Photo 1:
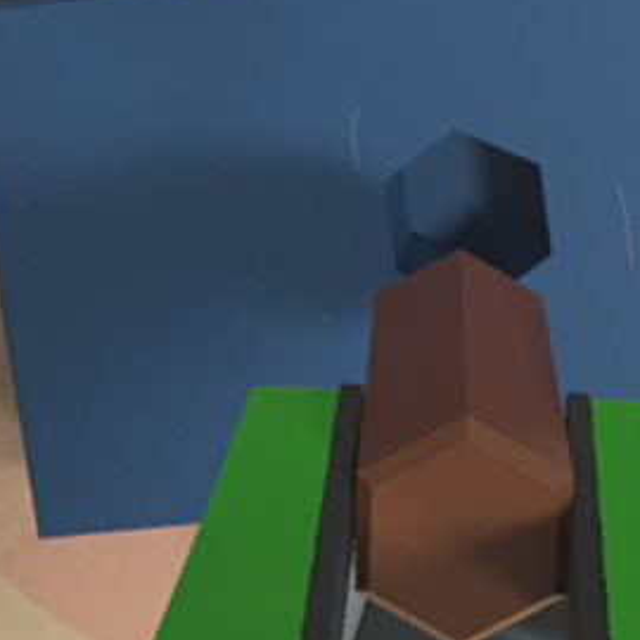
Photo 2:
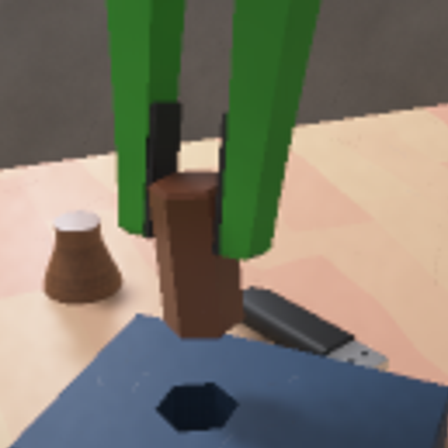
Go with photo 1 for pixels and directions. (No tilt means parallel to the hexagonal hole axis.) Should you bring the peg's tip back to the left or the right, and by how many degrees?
The right, 6°
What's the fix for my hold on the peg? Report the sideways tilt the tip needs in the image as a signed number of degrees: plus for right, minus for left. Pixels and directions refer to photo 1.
6°
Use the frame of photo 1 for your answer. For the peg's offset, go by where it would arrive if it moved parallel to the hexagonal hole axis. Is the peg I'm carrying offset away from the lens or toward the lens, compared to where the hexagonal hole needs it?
It's offset away from the lens.
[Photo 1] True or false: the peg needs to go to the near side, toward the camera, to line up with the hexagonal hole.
True
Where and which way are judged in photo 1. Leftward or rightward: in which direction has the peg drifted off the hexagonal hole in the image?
Rightward
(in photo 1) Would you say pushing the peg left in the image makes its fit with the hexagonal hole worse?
No
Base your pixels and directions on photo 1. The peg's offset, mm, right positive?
1.7 mm
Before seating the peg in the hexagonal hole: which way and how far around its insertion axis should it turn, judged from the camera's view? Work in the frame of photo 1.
counterclockwise 10°
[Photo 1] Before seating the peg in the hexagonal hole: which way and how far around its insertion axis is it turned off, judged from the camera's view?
clockwise 10°
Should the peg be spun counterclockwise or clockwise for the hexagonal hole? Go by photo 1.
Counterclockwise
